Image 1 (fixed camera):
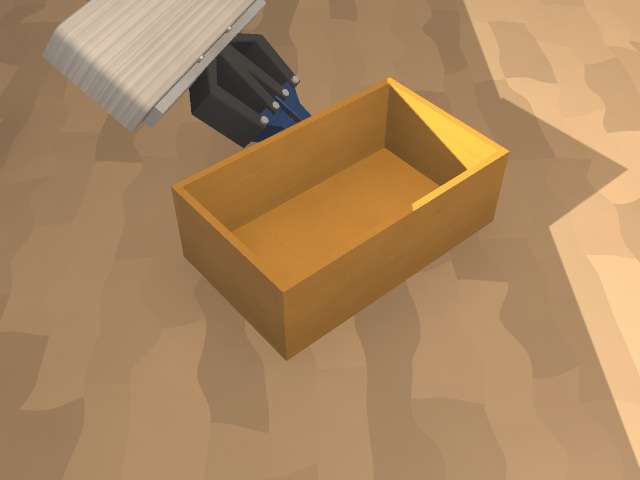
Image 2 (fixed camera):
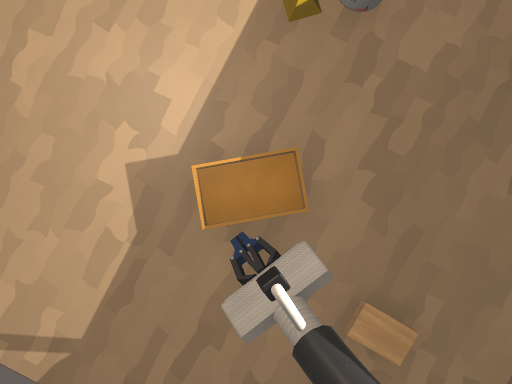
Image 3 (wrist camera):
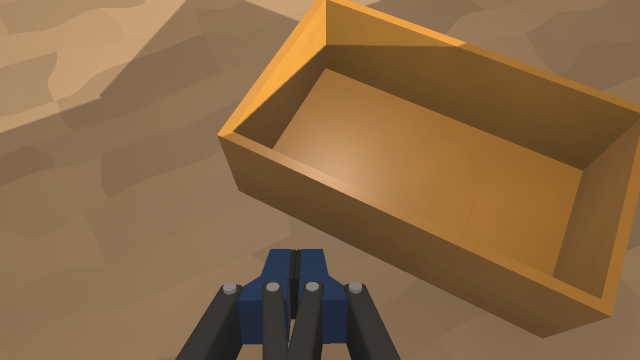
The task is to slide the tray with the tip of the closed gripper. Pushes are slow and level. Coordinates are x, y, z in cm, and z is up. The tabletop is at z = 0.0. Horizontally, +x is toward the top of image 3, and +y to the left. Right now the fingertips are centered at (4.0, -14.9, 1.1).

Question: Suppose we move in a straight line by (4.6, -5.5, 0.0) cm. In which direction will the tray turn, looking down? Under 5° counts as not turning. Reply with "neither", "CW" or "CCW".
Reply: neither

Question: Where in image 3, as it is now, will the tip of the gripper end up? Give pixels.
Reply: (418, 171)

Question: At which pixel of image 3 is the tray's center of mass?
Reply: (423, 161)
